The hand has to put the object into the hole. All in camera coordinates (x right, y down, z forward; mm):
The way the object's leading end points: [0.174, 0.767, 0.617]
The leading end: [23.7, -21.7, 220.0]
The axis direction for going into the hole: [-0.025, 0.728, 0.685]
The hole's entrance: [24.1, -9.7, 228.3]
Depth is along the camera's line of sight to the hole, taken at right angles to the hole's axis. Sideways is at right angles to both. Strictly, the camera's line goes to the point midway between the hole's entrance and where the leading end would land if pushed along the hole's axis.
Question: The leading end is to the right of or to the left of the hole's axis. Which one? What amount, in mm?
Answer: 1 mm left
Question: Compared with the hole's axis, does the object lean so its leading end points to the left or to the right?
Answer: Right
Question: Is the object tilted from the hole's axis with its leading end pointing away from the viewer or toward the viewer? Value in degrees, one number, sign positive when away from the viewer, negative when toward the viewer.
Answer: -3
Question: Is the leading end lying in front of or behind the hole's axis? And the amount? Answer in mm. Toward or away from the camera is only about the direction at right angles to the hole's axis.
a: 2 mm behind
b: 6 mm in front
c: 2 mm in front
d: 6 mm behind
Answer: a
